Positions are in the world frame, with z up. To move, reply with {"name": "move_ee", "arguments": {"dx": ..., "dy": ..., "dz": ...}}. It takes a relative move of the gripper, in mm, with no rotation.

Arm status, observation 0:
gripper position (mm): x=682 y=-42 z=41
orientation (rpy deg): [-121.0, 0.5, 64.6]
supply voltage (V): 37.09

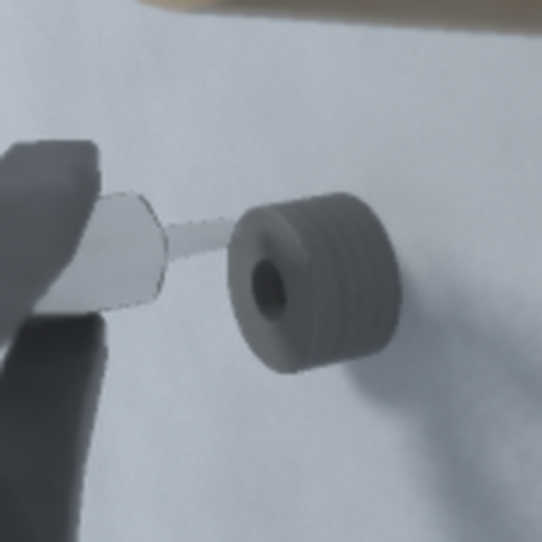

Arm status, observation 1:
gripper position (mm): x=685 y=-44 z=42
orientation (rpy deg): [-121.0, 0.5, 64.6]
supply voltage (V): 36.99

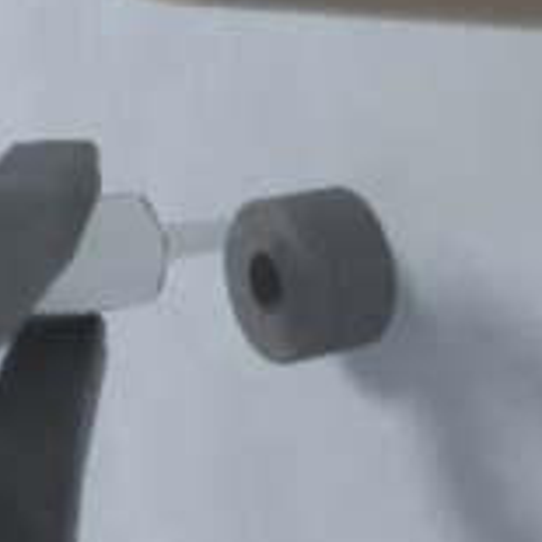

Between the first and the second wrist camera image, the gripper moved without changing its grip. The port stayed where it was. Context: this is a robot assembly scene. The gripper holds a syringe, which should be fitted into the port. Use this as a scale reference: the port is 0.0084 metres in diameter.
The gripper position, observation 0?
x=682 y=-42 z=41

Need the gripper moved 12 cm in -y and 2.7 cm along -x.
{"name": "move_ee", "arguments": {"dx": -27, "dy": -120, "dz": 0}}
